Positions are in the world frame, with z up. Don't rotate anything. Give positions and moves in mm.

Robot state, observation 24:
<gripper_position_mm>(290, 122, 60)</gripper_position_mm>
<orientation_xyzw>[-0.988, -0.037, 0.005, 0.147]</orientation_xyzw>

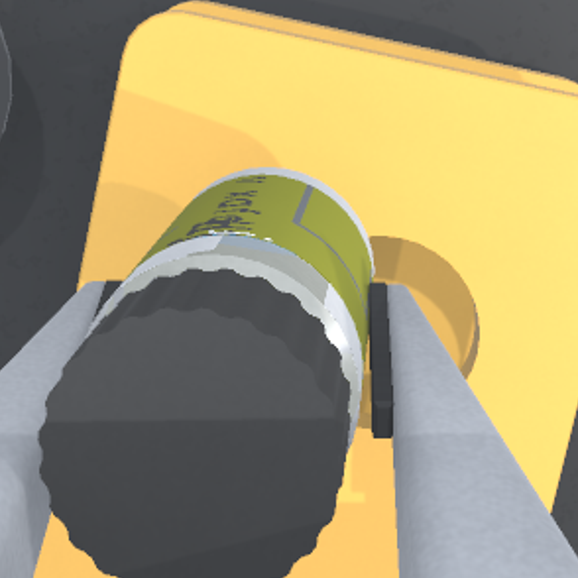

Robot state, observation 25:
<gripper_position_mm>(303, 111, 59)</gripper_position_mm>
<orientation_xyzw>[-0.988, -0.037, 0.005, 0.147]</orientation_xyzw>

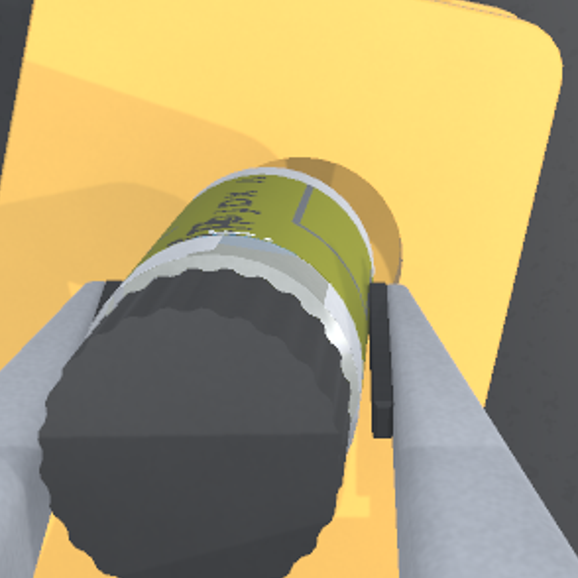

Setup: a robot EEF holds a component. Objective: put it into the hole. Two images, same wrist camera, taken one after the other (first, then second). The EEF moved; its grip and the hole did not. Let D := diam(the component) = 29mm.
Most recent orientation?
[-0.988, -0.037, 0.005, 0.147]

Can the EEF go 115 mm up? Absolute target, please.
(303, 111, 174)

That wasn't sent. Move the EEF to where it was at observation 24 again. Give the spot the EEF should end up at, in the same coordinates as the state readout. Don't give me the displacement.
(290, 122, 60)
